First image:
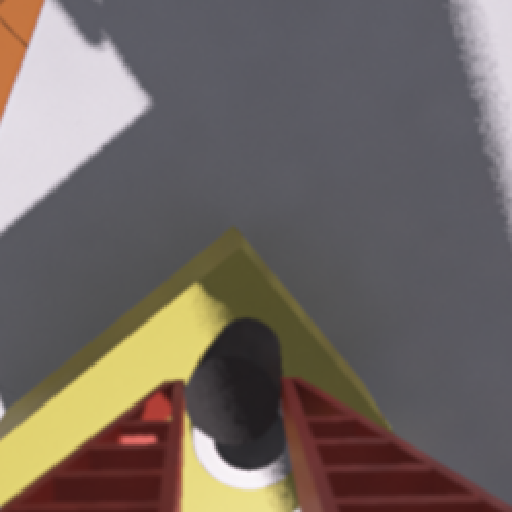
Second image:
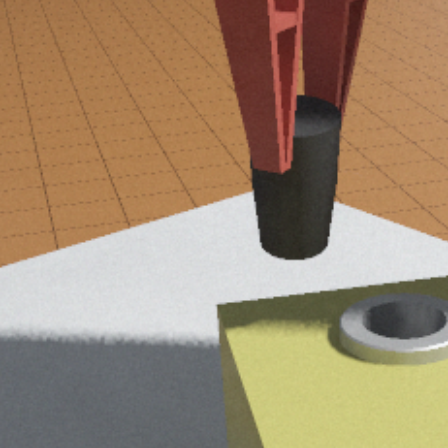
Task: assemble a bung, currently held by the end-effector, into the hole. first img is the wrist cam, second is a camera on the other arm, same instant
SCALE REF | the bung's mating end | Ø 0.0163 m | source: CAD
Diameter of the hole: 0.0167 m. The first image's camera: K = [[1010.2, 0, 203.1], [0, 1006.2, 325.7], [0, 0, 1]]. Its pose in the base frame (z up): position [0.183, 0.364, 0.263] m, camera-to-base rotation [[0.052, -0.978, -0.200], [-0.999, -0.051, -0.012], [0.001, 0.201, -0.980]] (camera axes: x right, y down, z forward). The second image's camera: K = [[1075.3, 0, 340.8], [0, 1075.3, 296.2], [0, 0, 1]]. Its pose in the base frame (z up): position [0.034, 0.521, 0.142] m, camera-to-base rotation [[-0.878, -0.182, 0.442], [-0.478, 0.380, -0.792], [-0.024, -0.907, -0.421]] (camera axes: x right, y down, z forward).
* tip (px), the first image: (247, 348)
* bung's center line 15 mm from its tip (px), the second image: (294, 174)
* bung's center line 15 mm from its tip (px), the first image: (239, 375)
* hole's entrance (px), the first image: (249, 435)
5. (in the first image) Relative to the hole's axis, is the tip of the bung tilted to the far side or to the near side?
near side
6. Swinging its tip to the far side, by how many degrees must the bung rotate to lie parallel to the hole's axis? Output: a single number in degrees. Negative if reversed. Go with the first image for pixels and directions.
5.8
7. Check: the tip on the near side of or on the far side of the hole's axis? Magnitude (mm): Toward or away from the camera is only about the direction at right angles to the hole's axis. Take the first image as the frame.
near side, 22.8 mm
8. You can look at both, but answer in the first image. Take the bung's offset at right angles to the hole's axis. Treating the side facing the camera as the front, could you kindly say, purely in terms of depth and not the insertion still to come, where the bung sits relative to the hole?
In front of it
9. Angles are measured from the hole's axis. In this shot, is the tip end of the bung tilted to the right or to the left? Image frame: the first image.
It's tilted to the right.
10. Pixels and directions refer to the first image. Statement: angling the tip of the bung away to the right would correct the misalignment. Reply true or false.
false
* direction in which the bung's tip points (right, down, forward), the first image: [0.15, -0.32, 0.94]
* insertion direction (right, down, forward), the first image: [0.00, -0.20, 0.98]
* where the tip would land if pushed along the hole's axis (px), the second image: (297, 302)
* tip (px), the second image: (294, 241)
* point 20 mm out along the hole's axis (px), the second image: (403, 223)
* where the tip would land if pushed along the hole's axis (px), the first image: (244, 335)
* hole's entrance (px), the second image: (403, 319)
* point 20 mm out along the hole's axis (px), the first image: (254, 466)
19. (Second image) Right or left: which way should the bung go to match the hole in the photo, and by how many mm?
Right, 21.2 mm
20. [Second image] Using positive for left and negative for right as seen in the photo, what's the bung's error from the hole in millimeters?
+21.2 mm
